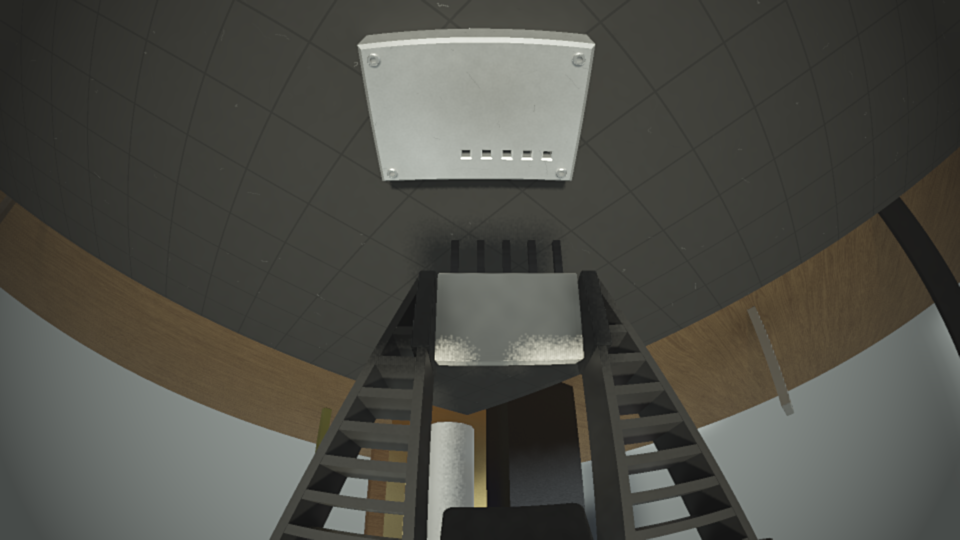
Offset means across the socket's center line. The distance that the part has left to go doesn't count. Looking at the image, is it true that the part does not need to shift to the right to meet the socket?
No
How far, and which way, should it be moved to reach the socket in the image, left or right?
3 mm right
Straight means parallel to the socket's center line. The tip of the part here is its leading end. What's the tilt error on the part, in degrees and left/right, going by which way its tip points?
2° right
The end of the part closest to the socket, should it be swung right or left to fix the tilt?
It should be swung left.
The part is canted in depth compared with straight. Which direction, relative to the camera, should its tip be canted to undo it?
Away from the camera
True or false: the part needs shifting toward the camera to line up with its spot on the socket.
True
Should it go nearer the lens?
Yes
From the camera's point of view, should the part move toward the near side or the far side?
Toward the near side.
